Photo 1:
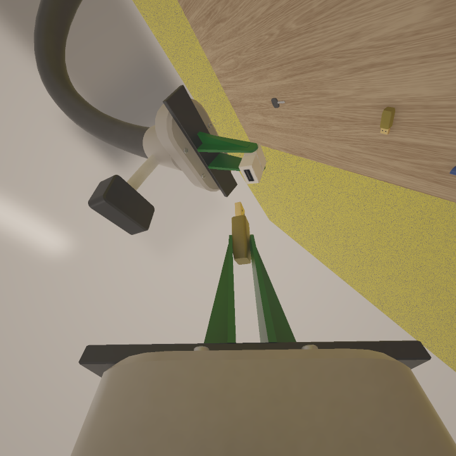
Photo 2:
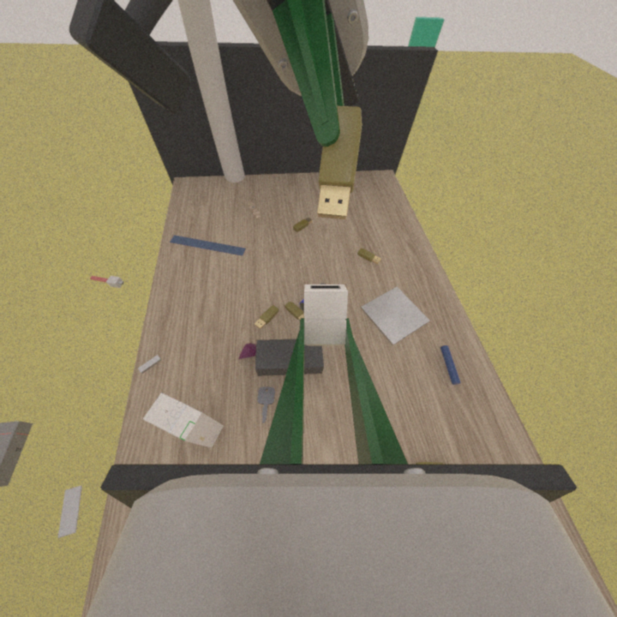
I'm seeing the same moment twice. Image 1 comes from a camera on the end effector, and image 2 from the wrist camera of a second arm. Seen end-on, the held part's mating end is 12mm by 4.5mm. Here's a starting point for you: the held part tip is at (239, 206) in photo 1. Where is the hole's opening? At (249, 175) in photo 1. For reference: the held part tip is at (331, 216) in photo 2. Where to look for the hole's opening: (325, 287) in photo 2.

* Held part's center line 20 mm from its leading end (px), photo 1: (241, 230)
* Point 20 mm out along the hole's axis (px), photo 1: (241, 194)
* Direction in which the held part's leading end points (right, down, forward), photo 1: [-0.01, -0.87, 0.49]
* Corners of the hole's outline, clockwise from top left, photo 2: (311, 285), (338, 285), (339, 288), (311, 288)
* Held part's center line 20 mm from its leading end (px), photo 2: (338, 168)
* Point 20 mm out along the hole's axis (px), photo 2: (326, 241)
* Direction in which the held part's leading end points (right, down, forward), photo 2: [-0.13, 0.99, 0.03]
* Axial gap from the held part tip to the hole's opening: 30 mm
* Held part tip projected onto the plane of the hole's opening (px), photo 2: (330, 286)
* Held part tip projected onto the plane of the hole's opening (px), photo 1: (250, 177)

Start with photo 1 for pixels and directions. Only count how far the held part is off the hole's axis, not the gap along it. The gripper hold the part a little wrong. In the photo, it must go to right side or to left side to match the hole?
Left side

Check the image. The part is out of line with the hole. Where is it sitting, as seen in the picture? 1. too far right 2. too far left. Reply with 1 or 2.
1

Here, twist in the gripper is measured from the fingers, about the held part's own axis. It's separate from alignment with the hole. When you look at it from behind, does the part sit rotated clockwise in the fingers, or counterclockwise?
counterclockwise

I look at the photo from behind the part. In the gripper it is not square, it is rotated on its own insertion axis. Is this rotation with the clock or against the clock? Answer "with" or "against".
against

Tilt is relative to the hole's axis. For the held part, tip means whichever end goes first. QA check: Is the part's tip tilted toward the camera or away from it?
The tip is tilted 4° away from the camera.

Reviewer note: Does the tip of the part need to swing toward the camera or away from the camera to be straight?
The tip needs to swing 4° toward the camera.

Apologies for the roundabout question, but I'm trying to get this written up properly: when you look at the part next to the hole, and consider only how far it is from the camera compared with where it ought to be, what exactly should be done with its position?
Move it closer to the camera

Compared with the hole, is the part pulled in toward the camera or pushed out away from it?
Pushed out

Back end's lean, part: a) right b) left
a

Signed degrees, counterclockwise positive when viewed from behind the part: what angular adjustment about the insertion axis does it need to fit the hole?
+8

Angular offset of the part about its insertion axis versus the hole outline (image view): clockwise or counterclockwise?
clockwise
